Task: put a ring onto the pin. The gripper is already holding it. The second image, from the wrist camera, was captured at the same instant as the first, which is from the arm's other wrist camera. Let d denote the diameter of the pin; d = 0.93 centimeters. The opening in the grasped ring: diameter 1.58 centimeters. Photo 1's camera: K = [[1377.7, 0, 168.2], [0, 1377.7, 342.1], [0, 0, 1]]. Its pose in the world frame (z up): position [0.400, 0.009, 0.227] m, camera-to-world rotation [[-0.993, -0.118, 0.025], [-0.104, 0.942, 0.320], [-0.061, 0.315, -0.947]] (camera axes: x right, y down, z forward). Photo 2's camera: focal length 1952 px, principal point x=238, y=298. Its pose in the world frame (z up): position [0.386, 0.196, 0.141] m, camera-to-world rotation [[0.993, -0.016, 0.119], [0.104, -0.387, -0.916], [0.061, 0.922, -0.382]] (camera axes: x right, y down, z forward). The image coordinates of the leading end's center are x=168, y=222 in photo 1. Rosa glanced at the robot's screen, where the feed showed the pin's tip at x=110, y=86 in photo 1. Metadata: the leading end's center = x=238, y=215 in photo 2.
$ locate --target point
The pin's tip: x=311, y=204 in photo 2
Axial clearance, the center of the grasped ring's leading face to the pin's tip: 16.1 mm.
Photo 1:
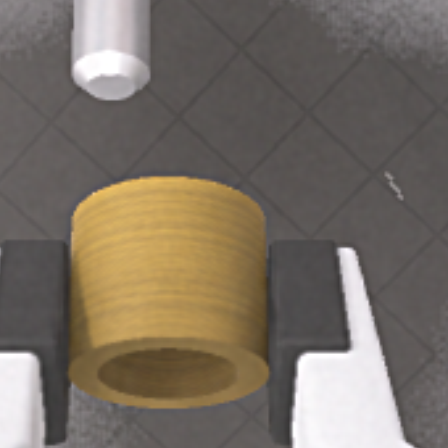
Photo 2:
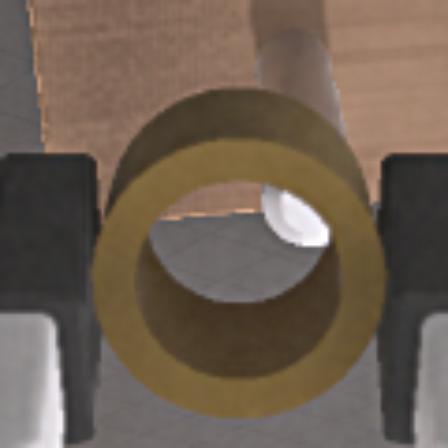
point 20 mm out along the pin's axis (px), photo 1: x=108, y=239
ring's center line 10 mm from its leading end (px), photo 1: x=168, y=301
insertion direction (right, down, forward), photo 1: [0.00, -0.93, 0.38]
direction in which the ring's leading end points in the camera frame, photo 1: [0.00, -0.93, 0.38]
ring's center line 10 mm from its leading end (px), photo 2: x=238, y=248
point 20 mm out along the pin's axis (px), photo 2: x=320, y=267
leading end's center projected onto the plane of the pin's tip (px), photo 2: x=238, y=168
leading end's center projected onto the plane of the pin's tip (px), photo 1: x=168, y=102
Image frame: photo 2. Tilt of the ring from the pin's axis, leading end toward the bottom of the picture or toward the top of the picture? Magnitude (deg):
0°
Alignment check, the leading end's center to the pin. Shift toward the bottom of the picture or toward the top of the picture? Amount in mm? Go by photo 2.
3.4 mm down
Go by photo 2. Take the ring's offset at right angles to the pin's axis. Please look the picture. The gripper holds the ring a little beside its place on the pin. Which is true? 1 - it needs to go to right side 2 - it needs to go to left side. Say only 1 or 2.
1
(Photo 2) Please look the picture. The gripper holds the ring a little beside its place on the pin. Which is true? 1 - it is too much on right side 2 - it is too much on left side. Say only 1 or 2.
2
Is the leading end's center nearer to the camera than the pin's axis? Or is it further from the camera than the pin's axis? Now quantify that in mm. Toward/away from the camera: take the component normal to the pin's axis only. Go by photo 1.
3.3 mm further
